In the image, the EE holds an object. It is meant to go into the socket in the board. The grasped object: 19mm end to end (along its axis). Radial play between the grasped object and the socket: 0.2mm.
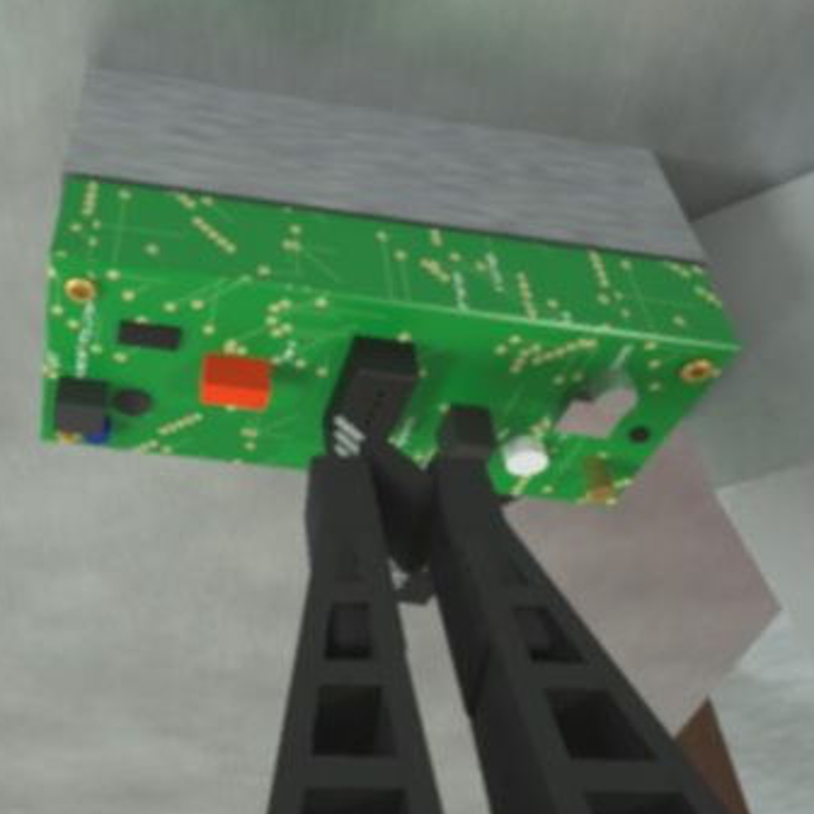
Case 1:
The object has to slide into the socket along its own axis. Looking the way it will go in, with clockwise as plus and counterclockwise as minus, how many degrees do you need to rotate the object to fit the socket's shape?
+8.0°
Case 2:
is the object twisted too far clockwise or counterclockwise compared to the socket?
counterclockwise
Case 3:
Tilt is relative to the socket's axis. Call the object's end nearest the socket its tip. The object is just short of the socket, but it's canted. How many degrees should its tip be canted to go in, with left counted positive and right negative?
-33.3°
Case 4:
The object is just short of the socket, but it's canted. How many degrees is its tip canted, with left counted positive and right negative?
+33.3°
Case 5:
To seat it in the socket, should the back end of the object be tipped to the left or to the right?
left
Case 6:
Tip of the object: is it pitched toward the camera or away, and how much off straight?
Away, 11.9°
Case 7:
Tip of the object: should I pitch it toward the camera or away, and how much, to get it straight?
Toward, 11.9°
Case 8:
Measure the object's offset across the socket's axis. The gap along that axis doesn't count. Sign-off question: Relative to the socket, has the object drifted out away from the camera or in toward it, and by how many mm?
In toward the camera, 8 mm
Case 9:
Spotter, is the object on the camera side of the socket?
Yes
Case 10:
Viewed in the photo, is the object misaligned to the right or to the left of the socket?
Left
